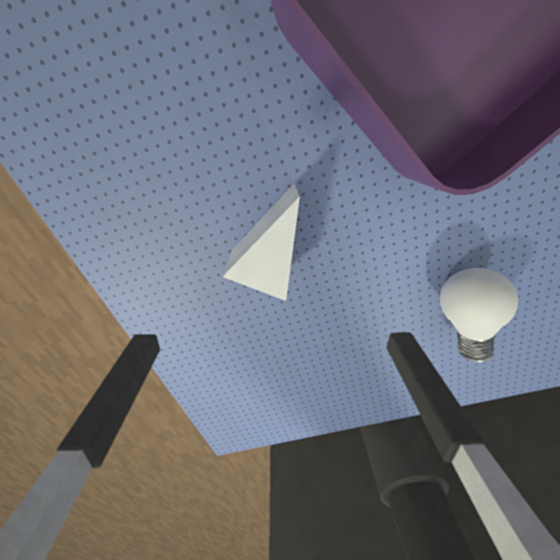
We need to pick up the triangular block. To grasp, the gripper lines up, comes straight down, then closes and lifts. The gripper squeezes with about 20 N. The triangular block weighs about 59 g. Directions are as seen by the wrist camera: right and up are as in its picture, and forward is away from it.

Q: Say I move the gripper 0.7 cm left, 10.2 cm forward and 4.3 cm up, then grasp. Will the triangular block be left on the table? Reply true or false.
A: false

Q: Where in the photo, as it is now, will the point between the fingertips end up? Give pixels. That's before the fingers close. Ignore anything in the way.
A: [268, 255]
